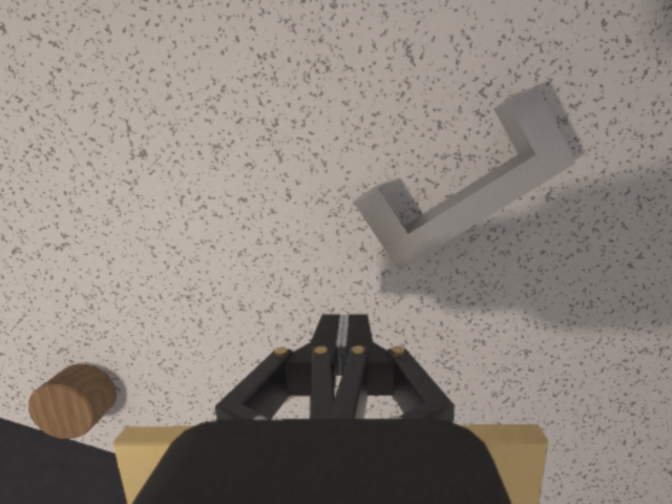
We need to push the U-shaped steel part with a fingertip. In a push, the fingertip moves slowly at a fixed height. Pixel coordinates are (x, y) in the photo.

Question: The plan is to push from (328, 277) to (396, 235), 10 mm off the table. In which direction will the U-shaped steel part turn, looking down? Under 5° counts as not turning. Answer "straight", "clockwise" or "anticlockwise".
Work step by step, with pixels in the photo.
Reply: In the photo, it goes mostly right.
The center of mass is at (463, 192).
The push's line passes through the center of mass.
Pushing right, through the center of mass, slides it with almost no turn.
Answer: straight
